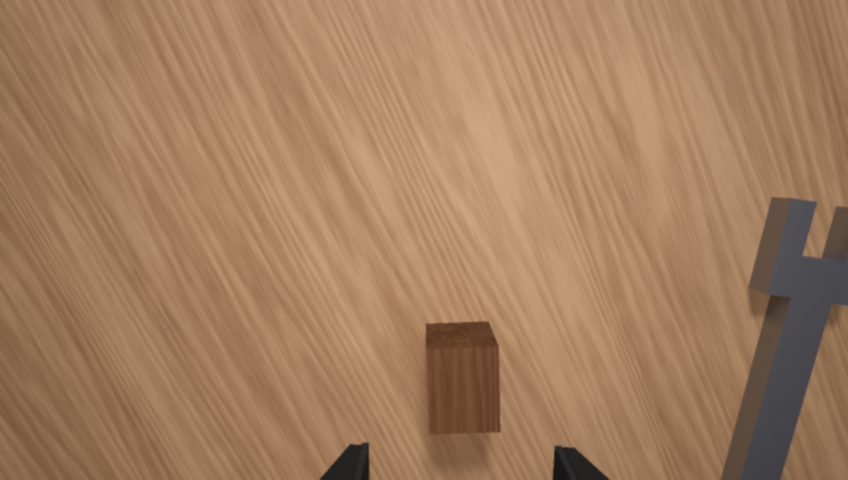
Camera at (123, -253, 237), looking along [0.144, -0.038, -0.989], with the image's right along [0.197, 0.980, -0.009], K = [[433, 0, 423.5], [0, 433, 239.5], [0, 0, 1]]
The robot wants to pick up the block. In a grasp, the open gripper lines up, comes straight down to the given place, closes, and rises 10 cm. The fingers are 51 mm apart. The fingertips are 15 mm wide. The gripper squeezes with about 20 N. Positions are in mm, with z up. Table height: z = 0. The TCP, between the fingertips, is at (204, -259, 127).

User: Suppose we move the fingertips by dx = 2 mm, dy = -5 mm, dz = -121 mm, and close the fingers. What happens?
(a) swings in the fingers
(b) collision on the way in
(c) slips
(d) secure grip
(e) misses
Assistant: b

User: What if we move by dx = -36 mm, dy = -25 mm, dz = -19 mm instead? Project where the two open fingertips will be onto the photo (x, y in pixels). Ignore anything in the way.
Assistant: (274, 336) and (437, 338)

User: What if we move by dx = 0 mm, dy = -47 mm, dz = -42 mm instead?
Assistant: (263, 414) and (398, 416)

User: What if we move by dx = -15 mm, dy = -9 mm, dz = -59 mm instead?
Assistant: (358, 341) and (482, 342)

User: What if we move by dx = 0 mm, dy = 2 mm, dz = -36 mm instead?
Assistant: (388, 399) and (530, 401)

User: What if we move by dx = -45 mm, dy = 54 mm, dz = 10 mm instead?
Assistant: (545, 284) and (761, 287)
